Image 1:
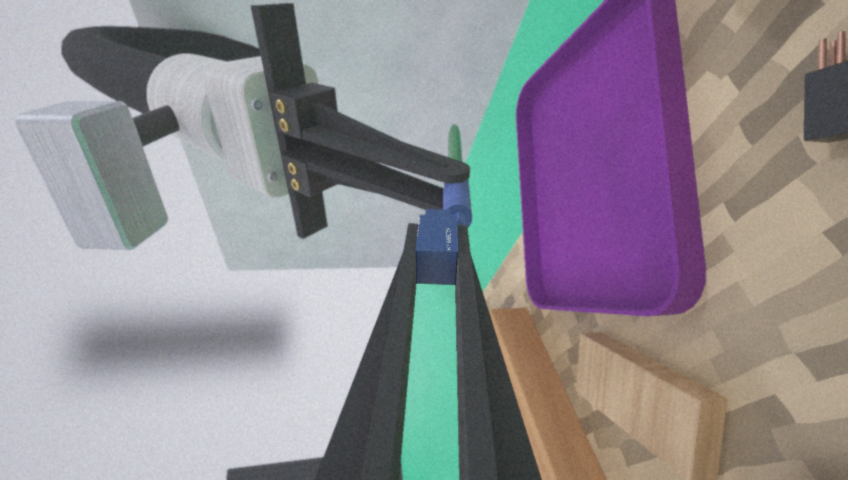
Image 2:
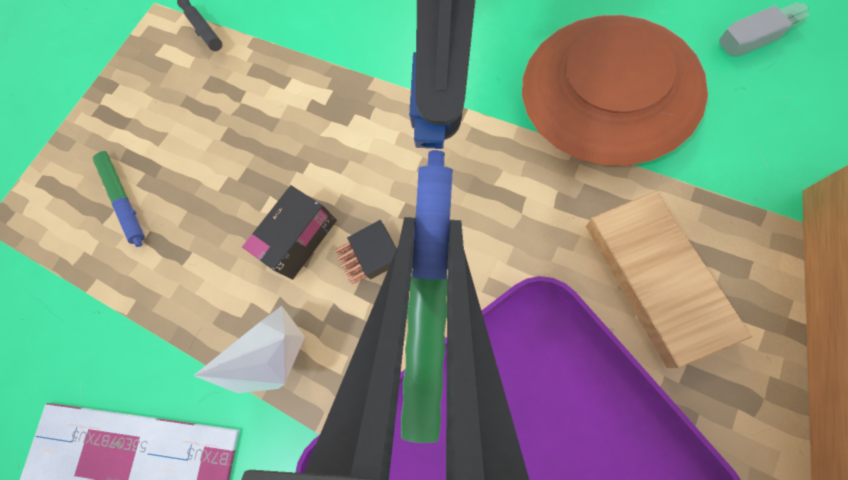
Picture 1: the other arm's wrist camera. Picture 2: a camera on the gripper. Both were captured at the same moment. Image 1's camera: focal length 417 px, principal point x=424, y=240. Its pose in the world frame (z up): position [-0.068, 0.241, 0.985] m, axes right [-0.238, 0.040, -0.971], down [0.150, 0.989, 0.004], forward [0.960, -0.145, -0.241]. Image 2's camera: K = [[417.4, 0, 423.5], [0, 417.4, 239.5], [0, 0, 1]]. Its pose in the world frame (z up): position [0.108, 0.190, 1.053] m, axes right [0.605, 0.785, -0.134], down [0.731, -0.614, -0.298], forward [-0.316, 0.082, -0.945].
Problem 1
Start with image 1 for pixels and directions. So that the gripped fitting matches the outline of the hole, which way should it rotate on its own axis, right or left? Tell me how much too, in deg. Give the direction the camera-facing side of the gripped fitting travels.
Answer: 1 degree right

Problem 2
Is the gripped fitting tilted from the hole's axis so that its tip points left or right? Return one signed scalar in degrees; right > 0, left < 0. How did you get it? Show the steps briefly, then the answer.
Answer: Tip at x=458, y=227
50 mm back along its center line: x=455, y=162
If it were straight, that would be at x=455, y=162
The difference has a component of 0.1 px right
At about 2.46 px/mm, that's 0.1 / 2.46 = 0.0 mm
Its tail end leans asin(0.0 / 50) = 0° that way
So: 0

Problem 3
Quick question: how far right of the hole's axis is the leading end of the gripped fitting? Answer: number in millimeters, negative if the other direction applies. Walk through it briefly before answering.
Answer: Tip at x=458, y=227, hole at x=437, y=220
Gap along the axis ≈ 0.2 mm
Pushed straight in, it lands at x=458, y=227
Its miss has a component of 20.4 px right
Scale that way ≈ 3.27 px/mm
Offset = 20.4 / 3.27 = 6.2 mm
So: 6.2

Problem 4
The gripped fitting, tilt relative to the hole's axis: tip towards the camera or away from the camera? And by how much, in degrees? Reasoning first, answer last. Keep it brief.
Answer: Tip at x=458, y=227
50 mm back along its center line: x=455, y=162
If it were straight, that would be at x=455, y=162
The difference has a component of 0.1 px towards the camera
At about 2.3 px/mm, that's 0.1 / 2.3 = 0.0 mm
Its tail end leans asin(0.0 / 50) = 0° that way
So: 0 degrees

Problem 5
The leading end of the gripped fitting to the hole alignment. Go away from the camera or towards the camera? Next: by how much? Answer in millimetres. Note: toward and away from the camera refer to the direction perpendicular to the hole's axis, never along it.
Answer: 2.4 mm towards

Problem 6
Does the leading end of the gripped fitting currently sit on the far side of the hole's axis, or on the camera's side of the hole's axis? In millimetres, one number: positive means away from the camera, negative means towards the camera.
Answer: 2.4
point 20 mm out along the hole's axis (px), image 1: x=438, y=191
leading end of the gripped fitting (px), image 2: x=436, y=151
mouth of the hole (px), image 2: x=429, y=145
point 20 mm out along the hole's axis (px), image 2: x=424, y=216
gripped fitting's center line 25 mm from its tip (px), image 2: x=431, y=236
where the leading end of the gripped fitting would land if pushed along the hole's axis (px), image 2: x=436, y=151

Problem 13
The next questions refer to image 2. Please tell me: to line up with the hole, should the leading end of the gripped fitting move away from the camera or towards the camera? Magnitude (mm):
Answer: 6.3 mm towards

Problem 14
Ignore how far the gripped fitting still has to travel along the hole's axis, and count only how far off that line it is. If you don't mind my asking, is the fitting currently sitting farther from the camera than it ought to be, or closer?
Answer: farther

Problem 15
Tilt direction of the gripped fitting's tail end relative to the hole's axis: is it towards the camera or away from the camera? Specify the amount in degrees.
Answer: 0 degrees
